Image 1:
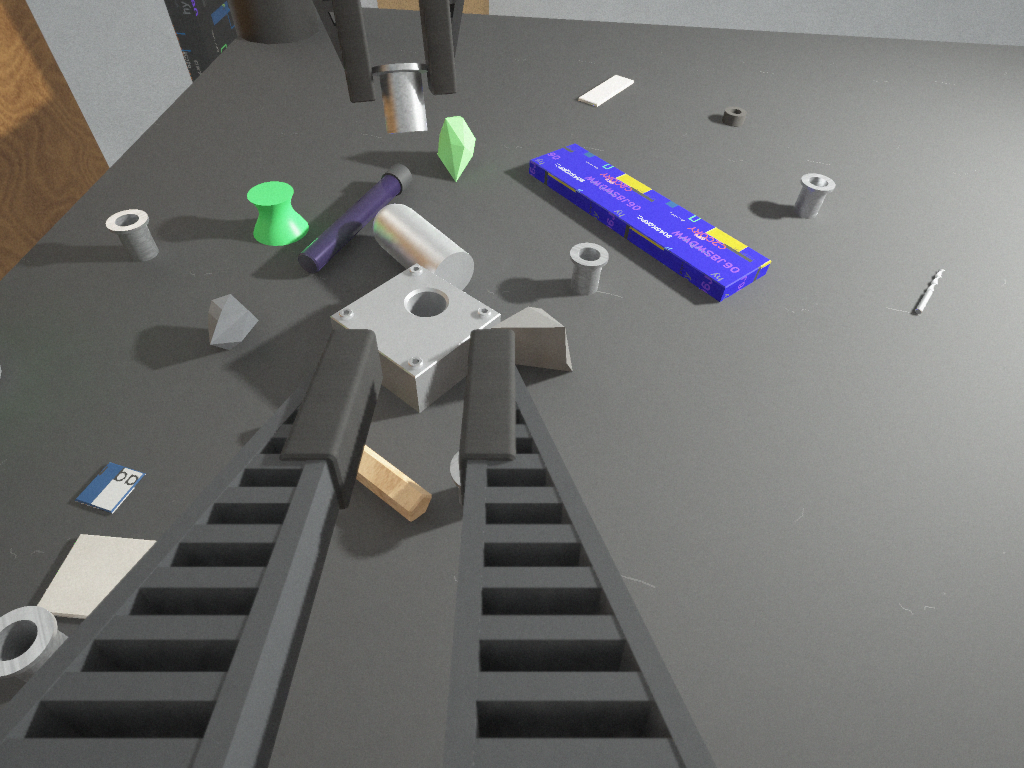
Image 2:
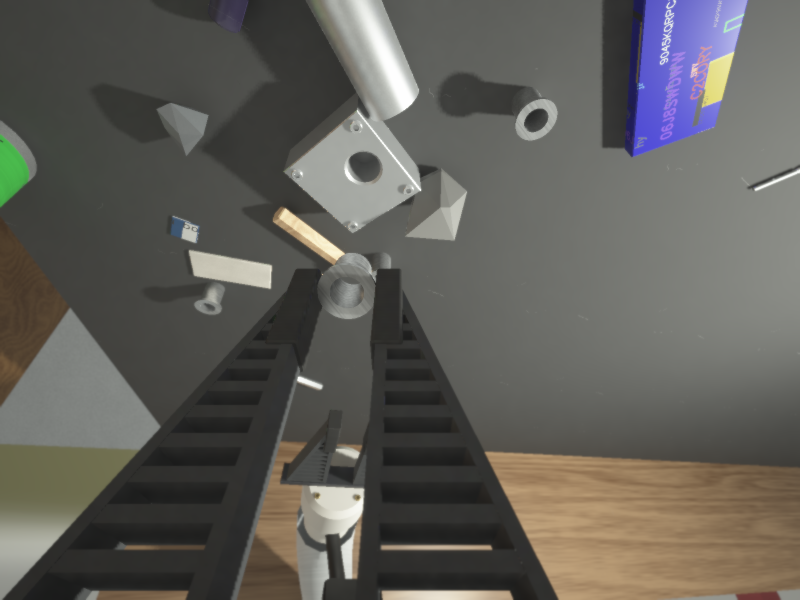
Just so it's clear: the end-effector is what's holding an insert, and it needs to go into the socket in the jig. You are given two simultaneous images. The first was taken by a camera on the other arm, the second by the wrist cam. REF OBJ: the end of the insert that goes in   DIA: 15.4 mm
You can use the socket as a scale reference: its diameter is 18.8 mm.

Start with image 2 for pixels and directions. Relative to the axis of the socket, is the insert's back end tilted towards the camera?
yes

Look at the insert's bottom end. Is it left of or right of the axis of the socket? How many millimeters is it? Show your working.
Leading end at (352, 270), socket at (363, 168)
Gap along the axis ≈ 81.5 mm
Pushed straight in, it lands at (361, 162)
Its miss has a component of 3.0 px left
Scale that way ≈ 1.81 px/mm
Offset = 3.0 / 1.81 = 1.7 mm
Final answer: left, 1.7 mm

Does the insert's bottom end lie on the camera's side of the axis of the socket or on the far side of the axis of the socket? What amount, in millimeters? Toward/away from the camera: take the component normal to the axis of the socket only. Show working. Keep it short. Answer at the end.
Image 2: leading end at (352, 270), socket at (363, 168)
Image 1: leading end at (407, 132), socket at (426, 302)
Let g be the gap along the axis, d the offset away from image 2's camera, and s the offset to the right in image 2
s ≈ -1.7 mm
In image 2 it looks 39.2 mm out along the axis: 0.52 g + 0.85 d + 0.01 s = 39.2
In image 1 it looks 64.4 mm out along the axis: 0.76 g - 0.65 d - 0.04 s = 64.4
Solving: g = 81.5 mm, d = -3.7 mm
Final answer: camera's side, 3.7 mm
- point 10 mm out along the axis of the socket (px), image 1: (425, 285)
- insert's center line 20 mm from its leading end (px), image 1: (400, 73)
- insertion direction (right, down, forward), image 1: [-0.04, 0.66, 0.75]
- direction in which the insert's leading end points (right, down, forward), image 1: [0.07, 0.92, 0.38]
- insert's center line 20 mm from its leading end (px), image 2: (347, 290)
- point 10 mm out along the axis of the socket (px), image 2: (363, 179)
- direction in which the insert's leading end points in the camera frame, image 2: [-0.03, -0.43, 0.90]
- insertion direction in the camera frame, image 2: [-0.03, -0.79, 0.62]
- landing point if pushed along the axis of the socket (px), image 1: (423, 297)

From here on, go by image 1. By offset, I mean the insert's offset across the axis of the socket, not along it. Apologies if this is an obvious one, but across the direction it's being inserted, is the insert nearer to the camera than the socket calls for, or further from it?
further

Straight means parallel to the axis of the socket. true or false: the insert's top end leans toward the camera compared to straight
false

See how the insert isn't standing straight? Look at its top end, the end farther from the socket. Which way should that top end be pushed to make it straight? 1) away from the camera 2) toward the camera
2
